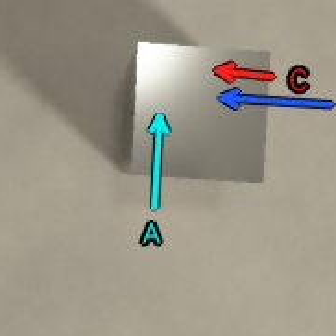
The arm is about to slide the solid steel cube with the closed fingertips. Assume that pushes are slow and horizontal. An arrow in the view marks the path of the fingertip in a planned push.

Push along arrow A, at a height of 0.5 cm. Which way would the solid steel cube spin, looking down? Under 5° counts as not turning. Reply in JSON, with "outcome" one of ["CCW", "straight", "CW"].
{"outcome": "CW"}
